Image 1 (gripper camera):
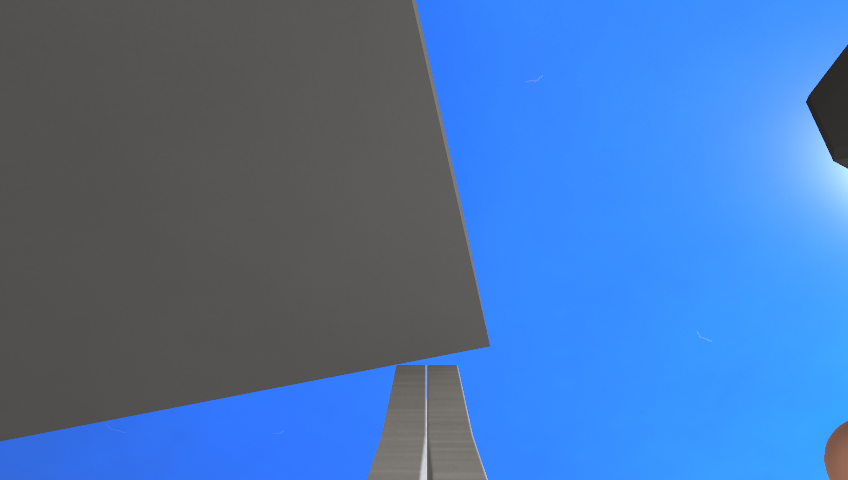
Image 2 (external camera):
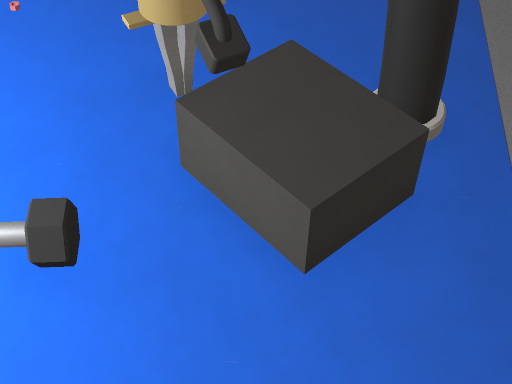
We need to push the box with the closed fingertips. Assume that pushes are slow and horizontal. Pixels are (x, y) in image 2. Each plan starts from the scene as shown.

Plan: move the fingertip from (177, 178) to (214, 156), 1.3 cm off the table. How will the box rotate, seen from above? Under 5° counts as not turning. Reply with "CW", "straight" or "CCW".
CW

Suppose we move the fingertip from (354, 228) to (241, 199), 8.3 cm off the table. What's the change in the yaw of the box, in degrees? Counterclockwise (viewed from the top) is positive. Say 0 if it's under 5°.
-25

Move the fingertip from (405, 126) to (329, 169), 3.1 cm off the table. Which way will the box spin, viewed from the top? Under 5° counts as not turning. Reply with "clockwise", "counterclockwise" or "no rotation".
clockwise

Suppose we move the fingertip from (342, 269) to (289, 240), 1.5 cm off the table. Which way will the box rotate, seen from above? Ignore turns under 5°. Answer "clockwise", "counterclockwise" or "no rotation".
clockwise
